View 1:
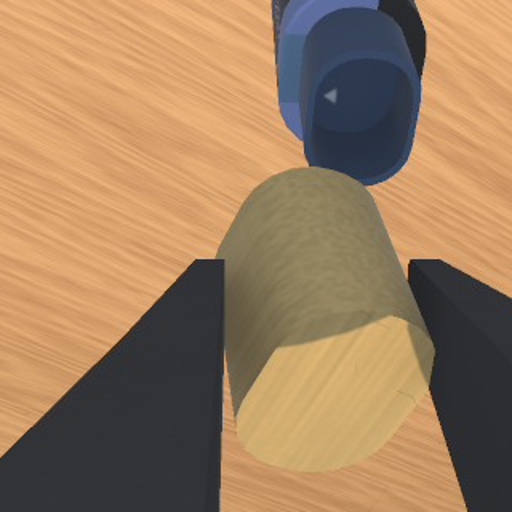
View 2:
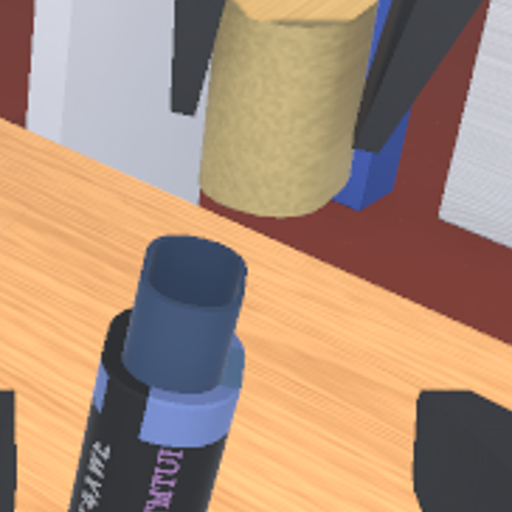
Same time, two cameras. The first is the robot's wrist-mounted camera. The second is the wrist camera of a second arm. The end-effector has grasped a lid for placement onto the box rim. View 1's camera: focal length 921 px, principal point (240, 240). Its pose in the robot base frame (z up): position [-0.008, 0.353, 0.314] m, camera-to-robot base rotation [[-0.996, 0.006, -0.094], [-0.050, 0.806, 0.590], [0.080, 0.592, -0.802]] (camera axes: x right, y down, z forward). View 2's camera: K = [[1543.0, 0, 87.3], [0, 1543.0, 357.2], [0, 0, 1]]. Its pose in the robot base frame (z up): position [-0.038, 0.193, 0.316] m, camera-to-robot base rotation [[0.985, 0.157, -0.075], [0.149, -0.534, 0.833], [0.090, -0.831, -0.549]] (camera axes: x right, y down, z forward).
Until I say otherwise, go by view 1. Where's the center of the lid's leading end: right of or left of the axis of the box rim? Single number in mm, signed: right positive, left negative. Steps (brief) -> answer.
Leading end at (294, 245), box rim at (361, 121)
Gap along the axis ≈ 12.7 mm
Pushed straight on, it lands at (290, 201)
Its miss has a component of 81.0 px left
Scale that way ≈ 5.99 px/mm
Offset = 81.0 / 5.99 = 13.5 mm
=> -13.5
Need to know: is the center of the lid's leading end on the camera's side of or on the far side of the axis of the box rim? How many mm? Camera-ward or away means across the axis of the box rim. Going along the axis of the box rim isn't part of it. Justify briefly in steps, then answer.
View 1: leading end at (294, 245), box rim at (361, 121)
View 2: leading end at (274, 179), box rim at (194, 271)
Let g be the gap along the axis, d the offset away from view 1's camera, and s the offset to the right in view 1
s ≈ -13.5 mm
In view 1 it looks 16.9 mm out along the axis: 0.5 g + 0.86 d + 0.08 s = 16.9
In view 2 it looks 19.1 mm out along the axis: 0.87 g + 0.48 d - 0.12 s = 19.1
Solving: g = 12.6 mm, d = 13.6 mm
=> 13.6 mm to the far side
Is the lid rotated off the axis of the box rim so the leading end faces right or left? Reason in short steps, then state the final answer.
Leading end at (294, 245)
30 mm back along its center line: (329, 377)
If it were straight, that would be at (305, 376)
The difference has a component of 24.3 px right
At about 7.39 px/mm, that's 24.3 / 7.39 = 3.3 mm
Its tail end leans asin(3.3 / 30) = 6° that way, so its leading end points left
=> left
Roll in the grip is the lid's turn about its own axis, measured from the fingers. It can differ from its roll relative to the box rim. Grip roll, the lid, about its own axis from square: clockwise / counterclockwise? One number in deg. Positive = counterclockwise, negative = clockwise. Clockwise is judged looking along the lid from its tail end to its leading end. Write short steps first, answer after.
Across its leading end, its midline runs from (230, 224) to (355, 264)
Square in the fingers, that would run from (223, 249) to (364, 240)
So it's rolled about 25° clockwise
=> -25
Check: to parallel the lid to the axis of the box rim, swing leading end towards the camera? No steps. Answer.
no
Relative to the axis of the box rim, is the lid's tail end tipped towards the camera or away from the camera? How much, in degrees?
2° away
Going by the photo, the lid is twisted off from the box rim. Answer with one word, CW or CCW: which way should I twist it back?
CCW
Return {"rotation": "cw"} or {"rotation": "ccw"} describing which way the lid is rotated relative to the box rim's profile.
{"rotation": "cw"}
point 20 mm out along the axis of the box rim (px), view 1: (376, 188)
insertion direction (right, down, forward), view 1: [0.00, -0.59, 0.81]
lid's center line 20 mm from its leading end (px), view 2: (288, 72)
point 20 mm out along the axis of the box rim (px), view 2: (219, 169)
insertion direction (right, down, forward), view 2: [-0.17, 0.82, 0.55]
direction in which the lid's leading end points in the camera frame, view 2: [-0.06, 0.84, 0.54]
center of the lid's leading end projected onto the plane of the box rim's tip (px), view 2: (257, 240)
